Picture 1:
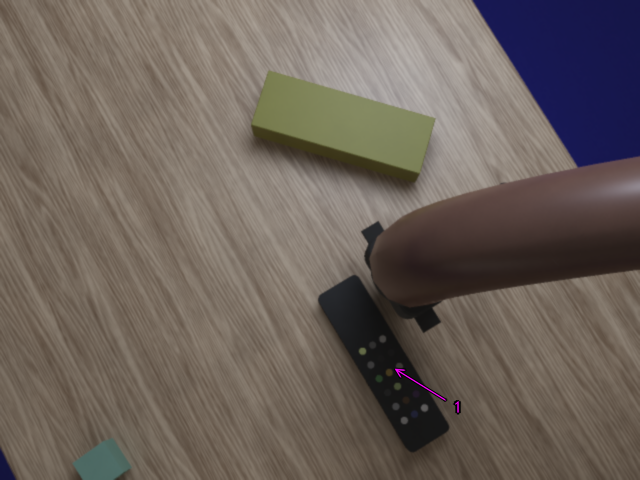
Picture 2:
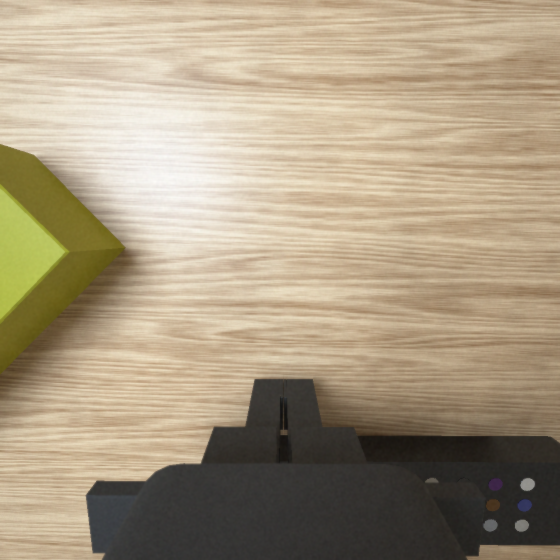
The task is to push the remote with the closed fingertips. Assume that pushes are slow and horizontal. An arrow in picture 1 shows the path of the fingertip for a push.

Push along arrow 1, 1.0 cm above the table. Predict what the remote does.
It slides, and turns clockwise by about 10° (seen from above).
